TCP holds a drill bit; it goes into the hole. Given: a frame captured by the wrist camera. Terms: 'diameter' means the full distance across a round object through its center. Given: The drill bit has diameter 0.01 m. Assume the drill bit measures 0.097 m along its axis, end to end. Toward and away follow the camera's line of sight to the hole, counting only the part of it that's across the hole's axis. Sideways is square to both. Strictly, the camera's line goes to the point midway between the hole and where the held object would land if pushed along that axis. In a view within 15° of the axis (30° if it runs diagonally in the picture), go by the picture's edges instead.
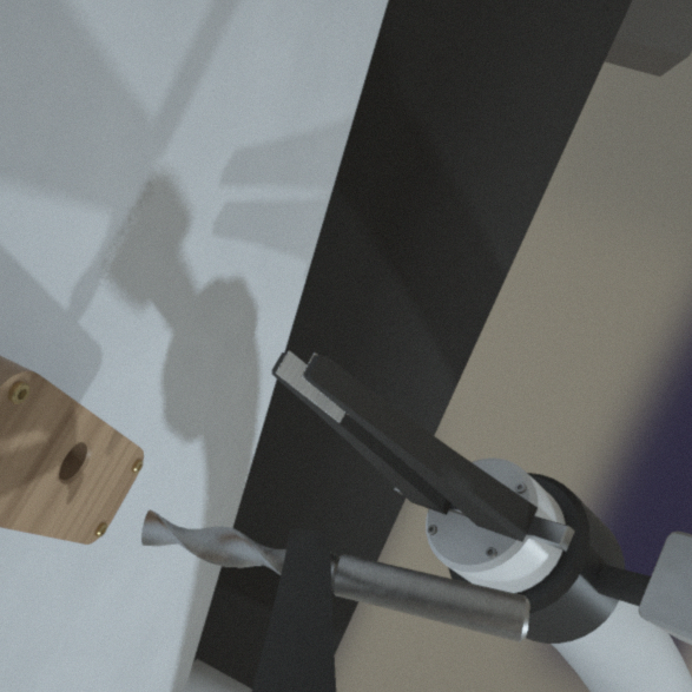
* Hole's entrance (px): [75, 462]
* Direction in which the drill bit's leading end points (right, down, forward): [-0.94, -0.14, 0.31]

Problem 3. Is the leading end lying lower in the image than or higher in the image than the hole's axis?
Lower

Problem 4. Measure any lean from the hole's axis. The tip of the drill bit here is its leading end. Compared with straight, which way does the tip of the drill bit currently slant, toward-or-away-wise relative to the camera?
Away from the camera

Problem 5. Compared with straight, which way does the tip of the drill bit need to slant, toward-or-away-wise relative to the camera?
Toward the camera
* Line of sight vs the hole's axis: 62°
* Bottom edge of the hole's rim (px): [64, 481]

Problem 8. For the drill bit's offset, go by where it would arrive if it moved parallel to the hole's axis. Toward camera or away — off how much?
14 mm away from the camera.

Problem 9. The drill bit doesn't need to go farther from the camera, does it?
No, it doesn't.
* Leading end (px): [146, 527]
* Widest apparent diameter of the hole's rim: 43 px
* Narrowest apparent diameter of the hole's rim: 20 px
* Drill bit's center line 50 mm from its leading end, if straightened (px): [312, 615]
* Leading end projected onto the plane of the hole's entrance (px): [84, 494]

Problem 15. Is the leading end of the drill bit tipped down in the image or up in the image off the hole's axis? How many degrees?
Down, 12°

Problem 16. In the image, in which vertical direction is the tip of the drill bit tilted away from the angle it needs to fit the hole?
Down
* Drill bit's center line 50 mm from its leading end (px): [322, 570]
